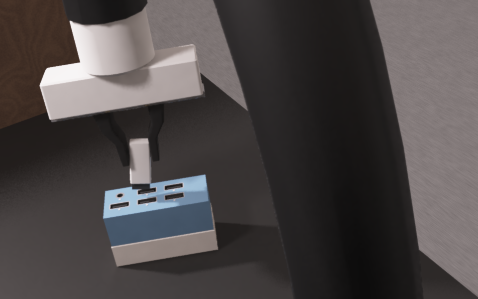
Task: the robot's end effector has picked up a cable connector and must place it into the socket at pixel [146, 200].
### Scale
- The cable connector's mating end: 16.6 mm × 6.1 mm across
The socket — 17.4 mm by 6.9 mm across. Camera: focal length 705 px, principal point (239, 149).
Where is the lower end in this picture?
(141, 188)
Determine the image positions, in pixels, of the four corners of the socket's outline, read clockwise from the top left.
(137, 200), (156, 197), (156, 201), (137, 204)
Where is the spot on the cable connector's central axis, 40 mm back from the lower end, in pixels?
(139, 148)
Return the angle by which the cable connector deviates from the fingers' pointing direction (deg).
10.2 degrees
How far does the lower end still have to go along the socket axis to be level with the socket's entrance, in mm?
10.5 mm
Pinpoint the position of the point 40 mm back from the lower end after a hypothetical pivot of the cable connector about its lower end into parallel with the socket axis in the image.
(132, 152)
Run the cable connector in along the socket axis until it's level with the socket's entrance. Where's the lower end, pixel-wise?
(143, 196)
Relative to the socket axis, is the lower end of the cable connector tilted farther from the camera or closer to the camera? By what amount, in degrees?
closer, 7.0 degrees
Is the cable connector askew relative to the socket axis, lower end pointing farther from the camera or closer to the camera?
closer
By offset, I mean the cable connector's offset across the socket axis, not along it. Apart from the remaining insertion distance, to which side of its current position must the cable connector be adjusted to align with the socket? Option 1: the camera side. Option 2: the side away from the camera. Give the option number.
1
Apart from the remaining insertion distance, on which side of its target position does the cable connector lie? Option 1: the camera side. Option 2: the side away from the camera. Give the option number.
2
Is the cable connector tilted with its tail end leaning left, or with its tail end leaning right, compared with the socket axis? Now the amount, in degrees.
right, 10.8 degrees
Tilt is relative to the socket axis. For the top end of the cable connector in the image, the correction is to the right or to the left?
left
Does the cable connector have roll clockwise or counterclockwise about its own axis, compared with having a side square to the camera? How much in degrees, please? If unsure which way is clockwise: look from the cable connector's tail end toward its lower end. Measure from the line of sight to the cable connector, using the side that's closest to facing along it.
clockwise, 1.9 degrees
